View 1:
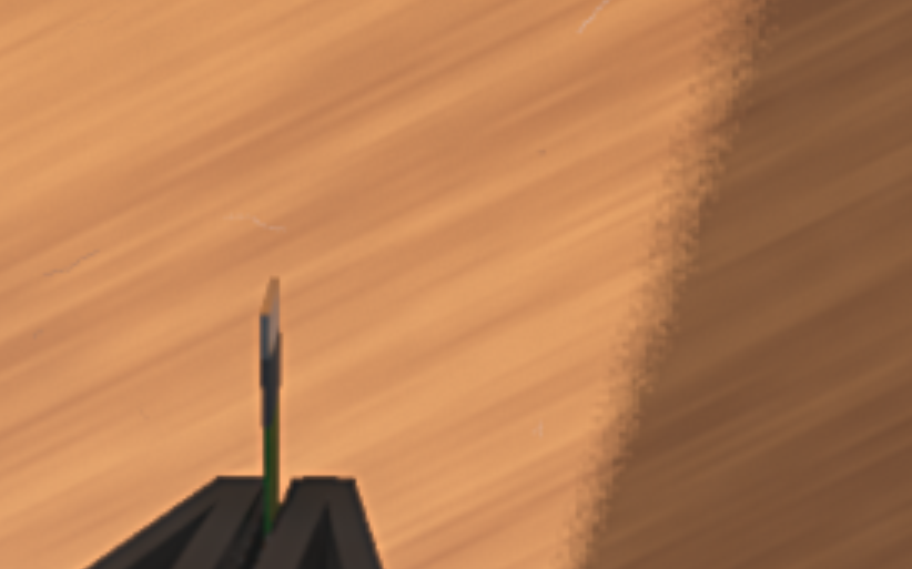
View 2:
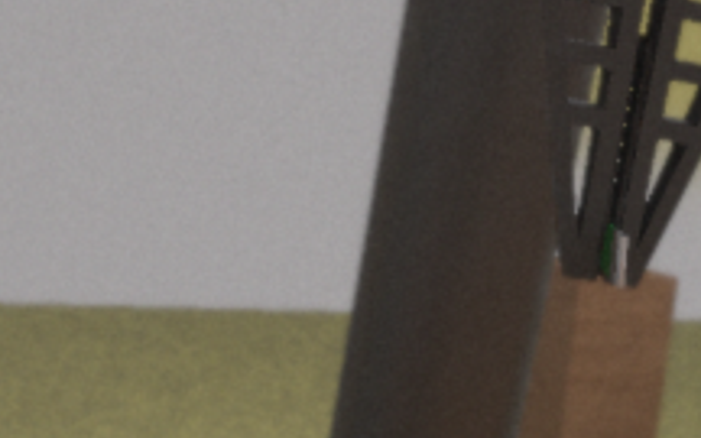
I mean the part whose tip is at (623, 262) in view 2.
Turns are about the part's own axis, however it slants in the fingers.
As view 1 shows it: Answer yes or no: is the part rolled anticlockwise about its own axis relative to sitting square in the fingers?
Yes
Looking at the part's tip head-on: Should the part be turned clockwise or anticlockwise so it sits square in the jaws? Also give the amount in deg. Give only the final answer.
Clockwise, 6 deg
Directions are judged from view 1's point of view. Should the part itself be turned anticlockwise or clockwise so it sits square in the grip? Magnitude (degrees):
Clockwise, 6 deg
